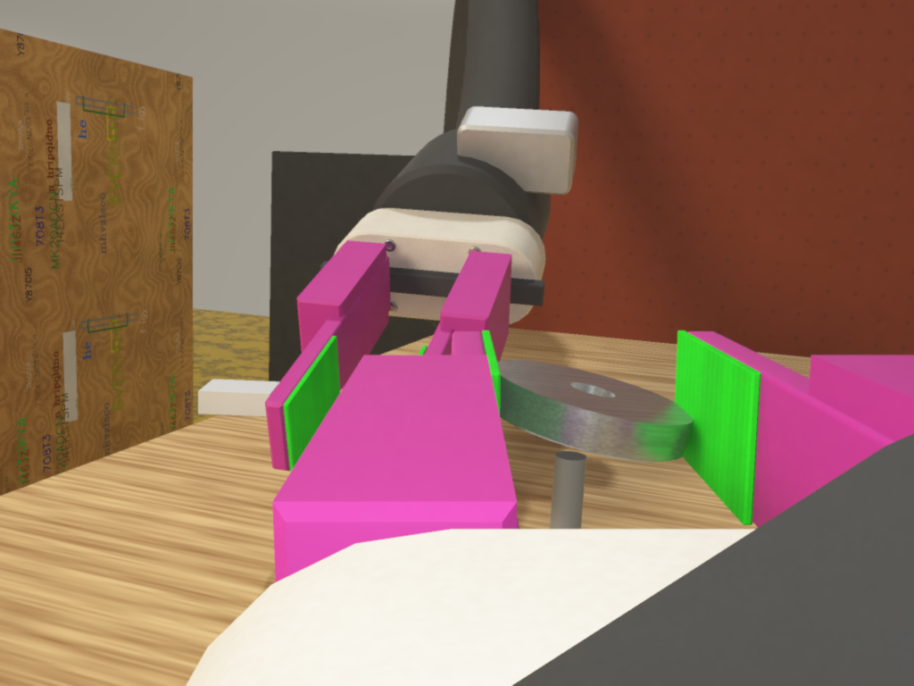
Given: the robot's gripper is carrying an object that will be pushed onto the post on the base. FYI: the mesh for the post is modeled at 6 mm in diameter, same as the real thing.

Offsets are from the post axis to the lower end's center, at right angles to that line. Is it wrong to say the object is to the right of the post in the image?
No

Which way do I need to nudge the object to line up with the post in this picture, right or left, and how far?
Left, 1.9 mm

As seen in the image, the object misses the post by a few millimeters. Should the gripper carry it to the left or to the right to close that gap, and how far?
To the left, 1.9 mm

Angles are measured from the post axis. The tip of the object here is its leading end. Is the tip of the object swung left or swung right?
It's swung left.

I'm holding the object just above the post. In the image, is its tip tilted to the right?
No

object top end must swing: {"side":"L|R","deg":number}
{"side":"L","deg":10}
